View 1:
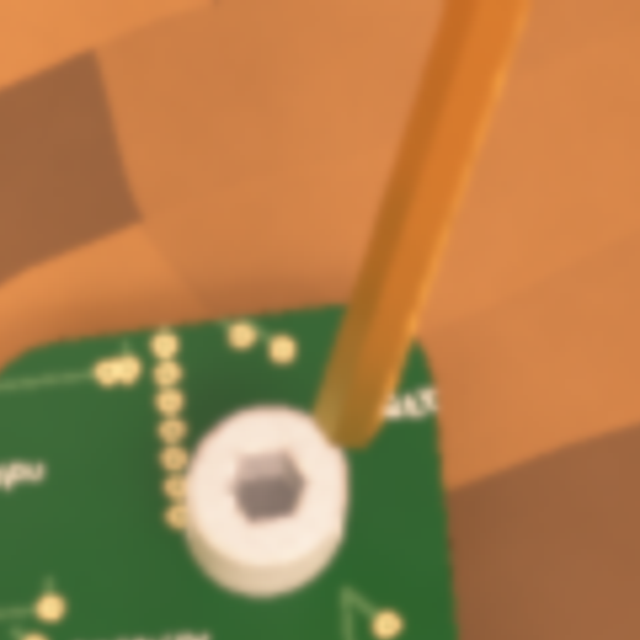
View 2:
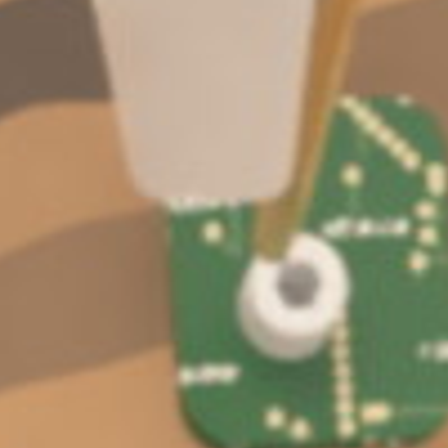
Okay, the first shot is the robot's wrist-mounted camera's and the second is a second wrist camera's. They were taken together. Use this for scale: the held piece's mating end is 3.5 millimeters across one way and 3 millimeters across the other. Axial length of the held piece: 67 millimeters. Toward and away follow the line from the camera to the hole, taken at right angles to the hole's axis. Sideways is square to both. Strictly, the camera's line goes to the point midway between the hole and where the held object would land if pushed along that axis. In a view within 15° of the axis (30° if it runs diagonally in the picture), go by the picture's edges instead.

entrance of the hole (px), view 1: (267, 483)
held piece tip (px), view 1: (346, 422)
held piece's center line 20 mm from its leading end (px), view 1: (427, 183)
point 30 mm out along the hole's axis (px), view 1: (291, 241)
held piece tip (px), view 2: (273, 244)
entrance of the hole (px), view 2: (299, 284)
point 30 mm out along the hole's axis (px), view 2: (382, 113)
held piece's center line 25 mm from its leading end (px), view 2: (294, 155)
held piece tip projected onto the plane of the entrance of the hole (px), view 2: (256, 283)
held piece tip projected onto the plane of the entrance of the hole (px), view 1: (337, 478)

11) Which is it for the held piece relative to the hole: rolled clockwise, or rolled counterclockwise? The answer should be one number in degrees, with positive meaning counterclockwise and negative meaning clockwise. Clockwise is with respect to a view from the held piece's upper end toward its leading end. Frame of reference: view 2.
-5

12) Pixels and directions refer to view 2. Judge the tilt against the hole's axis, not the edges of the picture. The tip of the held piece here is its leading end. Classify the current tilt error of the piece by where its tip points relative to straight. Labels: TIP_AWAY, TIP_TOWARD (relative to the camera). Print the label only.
TIP_AWAY

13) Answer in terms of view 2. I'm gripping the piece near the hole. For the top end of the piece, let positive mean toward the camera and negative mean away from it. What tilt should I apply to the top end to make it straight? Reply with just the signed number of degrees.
-11

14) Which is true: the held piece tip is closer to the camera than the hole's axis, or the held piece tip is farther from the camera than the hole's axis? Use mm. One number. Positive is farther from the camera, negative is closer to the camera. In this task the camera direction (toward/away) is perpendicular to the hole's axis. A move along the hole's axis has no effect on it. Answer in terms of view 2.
-1.6

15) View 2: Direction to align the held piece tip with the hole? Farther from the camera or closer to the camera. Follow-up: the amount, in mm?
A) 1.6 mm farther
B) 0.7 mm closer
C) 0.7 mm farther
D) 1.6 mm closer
A

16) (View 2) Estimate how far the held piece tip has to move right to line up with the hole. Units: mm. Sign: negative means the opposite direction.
3.2

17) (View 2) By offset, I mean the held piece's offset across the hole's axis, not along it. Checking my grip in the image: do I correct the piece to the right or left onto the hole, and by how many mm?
Right, 3.2 mm

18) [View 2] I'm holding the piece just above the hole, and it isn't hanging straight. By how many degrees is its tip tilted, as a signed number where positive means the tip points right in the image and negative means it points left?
2°

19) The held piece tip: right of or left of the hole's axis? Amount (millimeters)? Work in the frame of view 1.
3.6 mm right

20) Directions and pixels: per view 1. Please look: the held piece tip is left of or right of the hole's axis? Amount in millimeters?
3.6 mm right
